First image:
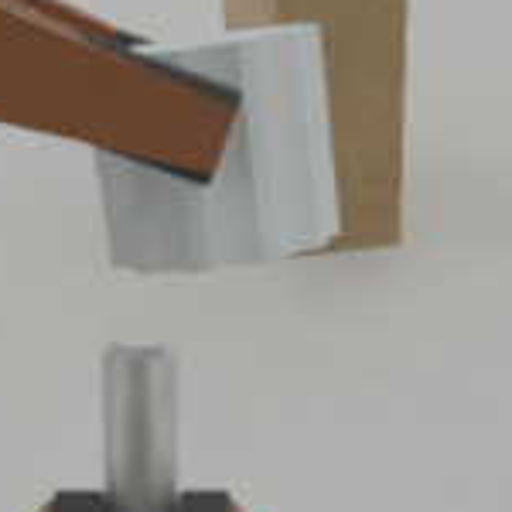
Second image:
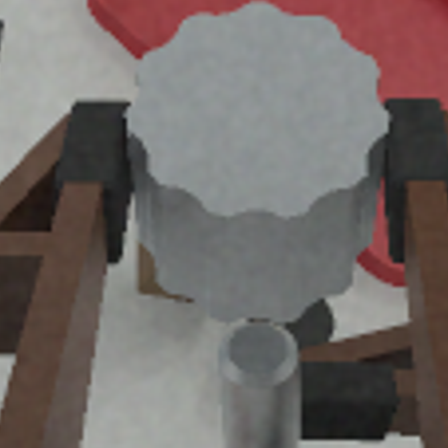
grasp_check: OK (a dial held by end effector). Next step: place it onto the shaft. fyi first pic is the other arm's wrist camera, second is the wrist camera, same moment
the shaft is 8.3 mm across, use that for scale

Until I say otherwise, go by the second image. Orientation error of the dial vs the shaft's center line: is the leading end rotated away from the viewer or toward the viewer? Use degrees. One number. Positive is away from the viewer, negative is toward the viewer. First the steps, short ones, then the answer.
If it were straight, the dial would be seen about 38° from end-on
It's seen about 30° from end-on
Its tail end leans 38 - 30 = 8° toward the viewer, so its leading end points away from the viewer
=> 8

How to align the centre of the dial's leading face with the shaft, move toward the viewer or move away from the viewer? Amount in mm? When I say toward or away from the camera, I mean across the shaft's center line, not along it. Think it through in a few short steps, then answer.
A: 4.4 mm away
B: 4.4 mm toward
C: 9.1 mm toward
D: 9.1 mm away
The second image: leading end at [255, 219], shaft at [258, 348]
The first image: leading end at [224, 246], shaft at [140, 340]
Let g be the gap along the axis, d the offset away from the second image's camera, and s the offset to the right in the second image
s ≈ 0.2 mm
In the second image it looks 13.1 mm out along the axis: 0.55 g + 0.83 d = 13.1
In the first image it looks 9.8 mm out along the axis: 0.98 g - 0.01 d - 0.22 s = 9.8
Solving: g = 10.1 mm, d = 9.1 mm
=> C
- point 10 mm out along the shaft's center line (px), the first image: [140, 247]
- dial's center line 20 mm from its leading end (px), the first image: [199, 50]
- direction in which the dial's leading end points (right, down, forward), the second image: [-0.02, 0.59, 0.81]
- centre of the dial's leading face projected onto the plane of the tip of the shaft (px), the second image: [257, 278]
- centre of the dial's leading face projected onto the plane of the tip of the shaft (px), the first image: [223, 341]

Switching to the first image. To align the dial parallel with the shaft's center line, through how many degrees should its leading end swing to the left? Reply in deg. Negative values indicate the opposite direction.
8
